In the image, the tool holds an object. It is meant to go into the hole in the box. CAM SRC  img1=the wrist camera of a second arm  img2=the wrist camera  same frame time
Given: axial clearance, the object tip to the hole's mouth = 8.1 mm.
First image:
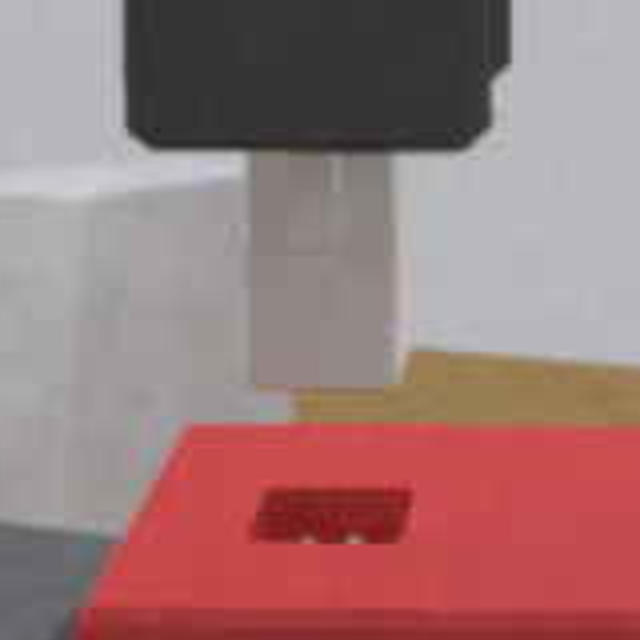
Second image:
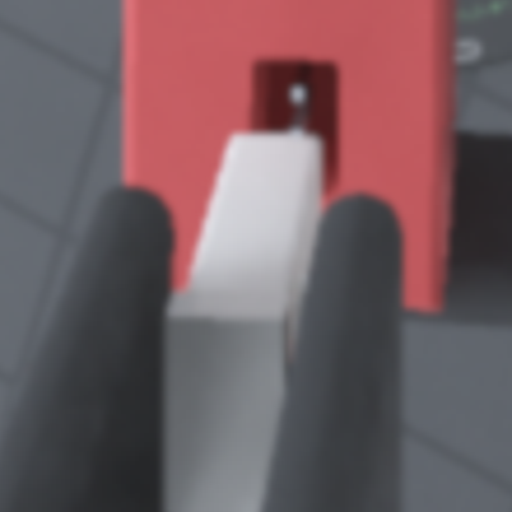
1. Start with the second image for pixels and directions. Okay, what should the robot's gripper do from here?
It's lined up and straight, so guide it straight in.
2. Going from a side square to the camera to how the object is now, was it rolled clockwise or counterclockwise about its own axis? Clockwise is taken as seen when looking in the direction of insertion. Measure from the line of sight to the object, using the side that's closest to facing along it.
counterclockwise
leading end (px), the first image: [329, 370]
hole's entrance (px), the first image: [331, 514]
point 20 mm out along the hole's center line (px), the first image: [327, 157]
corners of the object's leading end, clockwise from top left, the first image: [267, 348], [410, 349], [395, 393], [245, 392]
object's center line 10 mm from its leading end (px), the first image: [327, 190]
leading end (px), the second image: [276, 203]
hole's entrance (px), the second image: [294, 128]
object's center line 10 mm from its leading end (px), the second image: [249, 314]
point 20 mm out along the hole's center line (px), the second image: [243, 337]
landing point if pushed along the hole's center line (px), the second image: [294, 128]
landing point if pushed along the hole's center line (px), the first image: [331, 514]
